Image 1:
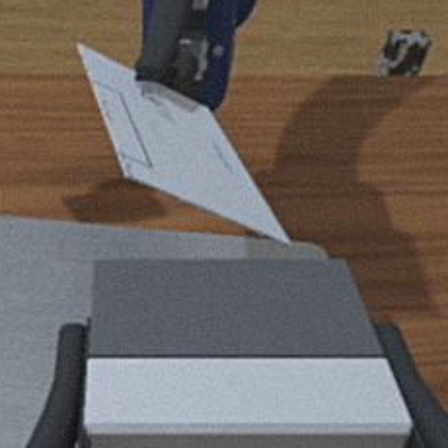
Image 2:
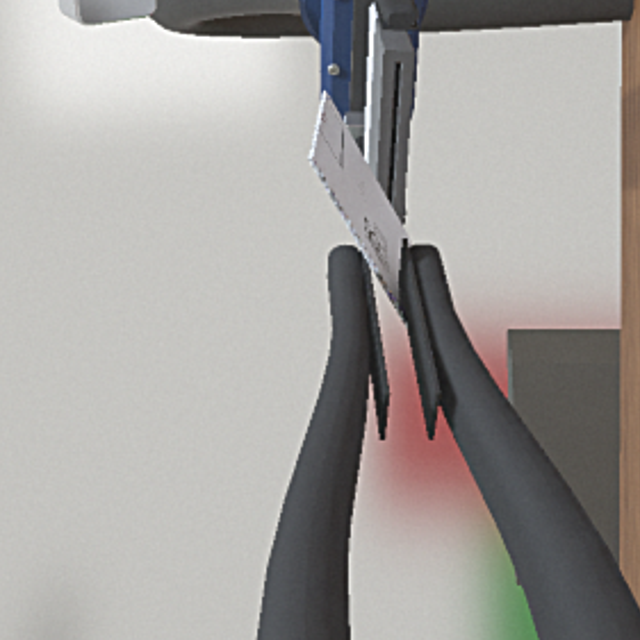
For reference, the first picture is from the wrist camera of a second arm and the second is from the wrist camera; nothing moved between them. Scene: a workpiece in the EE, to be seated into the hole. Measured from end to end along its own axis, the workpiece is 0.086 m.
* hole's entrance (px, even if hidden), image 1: [219, 274]
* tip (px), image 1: [213, 213]
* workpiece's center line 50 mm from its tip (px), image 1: [169, 125]
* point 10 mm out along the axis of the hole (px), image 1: [215, 251]
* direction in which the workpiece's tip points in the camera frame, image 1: [0.19, 0.62, -0.76]
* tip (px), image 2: [372, 175]
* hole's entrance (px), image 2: [393, 151]
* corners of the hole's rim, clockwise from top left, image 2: [396, 67], [400, 67], [390, 229], [386, 229]
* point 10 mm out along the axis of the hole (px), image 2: [396, 165]
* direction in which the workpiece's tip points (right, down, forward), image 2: [0.08, -0.23, 0.97]
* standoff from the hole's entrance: 0.017 m
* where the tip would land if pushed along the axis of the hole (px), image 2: [368, 150]
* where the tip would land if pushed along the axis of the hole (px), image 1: [220, 249]
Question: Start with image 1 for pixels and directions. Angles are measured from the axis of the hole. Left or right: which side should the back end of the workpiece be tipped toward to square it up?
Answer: Right
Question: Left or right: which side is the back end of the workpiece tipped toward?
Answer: Left
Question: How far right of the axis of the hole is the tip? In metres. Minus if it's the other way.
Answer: 0.001
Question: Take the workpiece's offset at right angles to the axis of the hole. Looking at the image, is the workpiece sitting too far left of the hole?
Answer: No
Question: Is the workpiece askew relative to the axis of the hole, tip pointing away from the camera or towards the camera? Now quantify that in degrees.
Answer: away, 5.3 degrees
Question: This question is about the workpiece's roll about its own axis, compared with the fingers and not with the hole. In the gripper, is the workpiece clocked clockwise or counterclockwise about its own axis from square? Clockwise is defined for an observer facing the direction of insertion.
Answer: counterclockwise
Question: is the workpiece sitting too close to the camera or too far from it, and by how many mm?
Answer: too close to the camera, 7 mm
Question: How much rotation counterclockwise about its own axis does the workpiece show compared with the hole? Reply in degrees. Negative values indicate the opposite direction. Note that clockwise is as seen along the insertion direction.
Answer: 30.7
